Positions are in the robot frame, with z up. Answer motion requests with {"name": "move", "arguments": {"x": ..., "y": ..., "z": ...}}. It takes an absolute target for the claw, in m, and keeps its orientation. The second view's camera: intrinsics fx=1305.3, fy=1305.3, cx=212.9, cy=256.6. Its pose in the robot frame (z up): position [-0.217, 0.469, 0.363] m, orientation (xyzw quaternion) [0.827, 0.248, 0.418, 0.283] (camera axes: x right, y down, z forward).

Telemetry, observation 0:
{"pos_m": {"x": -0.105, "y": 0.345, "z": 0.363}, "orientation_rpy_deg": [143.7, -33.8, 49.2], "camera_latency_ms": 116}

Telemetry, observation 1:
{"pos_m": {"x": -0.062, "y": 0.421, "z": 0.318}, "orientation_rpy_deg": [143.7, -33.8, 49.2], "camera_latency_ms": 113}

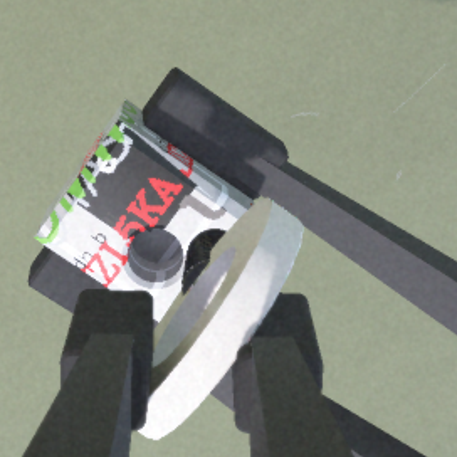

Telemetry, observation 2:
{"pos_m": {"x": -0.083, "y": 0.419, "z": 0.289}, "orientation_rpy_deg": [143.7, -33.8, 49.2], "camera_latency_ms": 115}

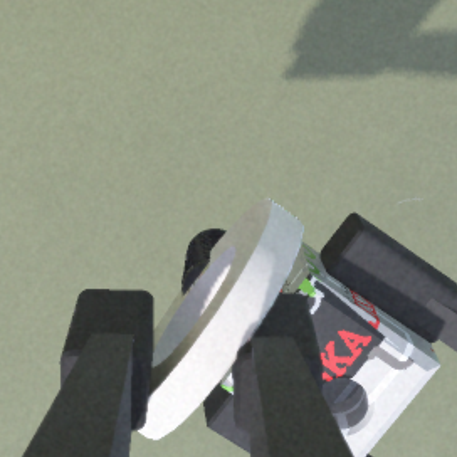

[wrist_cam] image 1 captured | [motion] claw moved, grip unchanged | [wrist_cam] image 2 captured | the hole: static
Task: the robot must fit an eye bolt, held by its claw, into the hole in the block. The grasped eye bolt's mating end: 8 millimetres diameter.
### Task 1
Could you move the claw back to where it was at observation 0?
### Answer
{"name": "move", "arguments": {"x": -0.105, "y": 0.345, "z": 0.363}}
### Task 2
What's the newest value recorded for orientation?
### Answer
[143.7, -33.8, 49.2]
